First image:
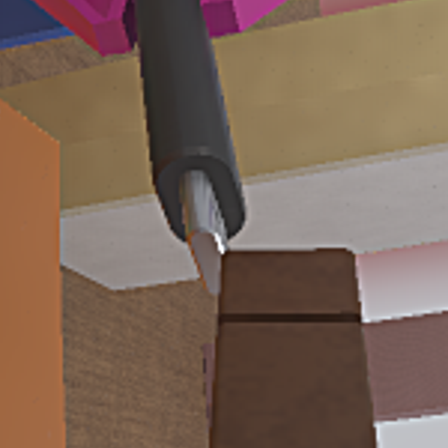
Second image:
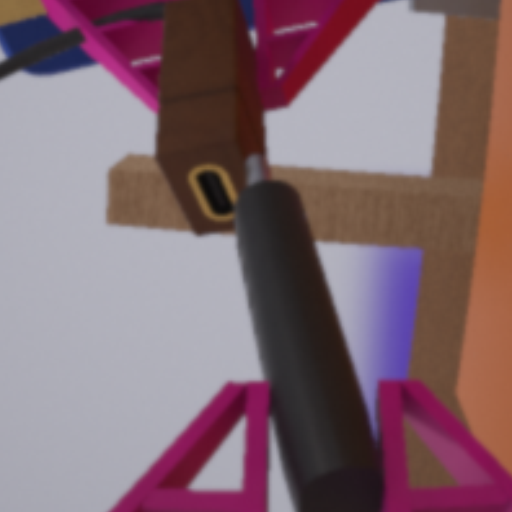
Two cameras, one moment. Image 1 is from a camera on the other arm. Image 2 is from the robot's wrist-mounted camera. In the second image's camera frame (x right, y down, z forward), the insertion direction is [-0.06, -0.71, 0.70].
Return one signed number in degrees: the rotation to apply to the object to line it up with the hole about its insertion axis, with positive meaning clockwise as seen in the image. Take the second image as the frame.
-12

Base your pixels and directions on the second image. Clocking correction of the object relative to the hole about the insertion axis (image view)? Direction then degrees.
CCW 12 deg

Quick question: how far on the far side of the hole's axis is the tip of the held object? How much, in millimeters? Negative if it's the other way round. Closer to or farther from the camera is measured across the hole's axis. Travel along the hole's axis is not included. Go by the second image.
-5

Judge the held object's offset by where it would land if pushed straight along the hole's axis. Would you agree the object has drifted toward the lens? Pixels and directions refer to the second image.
Yes

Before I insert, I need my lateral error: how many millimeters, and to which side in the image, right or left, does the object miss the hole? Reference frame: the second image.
5 mm, right

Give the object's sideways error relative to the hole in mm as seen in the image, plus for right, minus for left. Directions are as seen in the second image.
+5 mm

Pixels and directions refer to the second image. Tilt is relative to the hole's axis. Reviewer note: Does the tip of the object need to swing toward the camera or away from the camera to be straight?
The tip needs to swing 15° toward the camera.

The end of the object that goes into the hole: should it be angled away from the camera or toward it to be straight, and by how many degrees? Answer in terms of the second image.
Toward the camera, 15°

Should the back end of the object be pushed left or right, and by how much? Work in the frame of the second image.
Left, 6°

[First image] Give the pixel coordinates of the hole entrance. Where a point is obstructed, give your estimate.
x=287, y=327

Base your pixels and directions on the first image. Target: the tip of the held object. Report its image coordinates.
x=211, y=264

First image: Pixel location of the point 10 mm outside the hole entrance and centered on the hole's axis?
x=285, y=254

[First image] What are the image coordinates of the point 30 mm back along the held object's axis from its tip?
x=176, y=45

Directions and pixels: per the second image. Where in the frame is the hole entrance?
x=215, y=193

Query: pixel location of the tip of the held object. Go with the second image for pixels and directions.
x=258, y=184

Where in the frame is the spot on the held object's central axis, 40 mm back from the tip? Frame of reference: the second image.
x=337, y=492

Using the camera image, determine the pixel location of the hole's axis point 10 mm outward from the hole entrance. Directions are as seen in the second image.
x=216, y=264

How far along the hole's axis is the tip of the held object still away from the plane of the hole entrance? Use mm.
3 mm

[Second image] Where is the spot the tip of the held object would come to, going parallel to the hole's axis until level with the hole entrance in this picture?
x=257, y=162

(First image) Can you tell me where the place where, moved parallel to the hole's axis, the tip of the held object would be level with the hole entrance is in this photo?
x=209, y=288

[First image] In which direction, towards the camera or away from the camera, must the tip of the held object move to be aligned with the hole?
away

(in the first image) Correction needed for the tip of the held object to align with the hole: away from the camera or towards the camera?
away
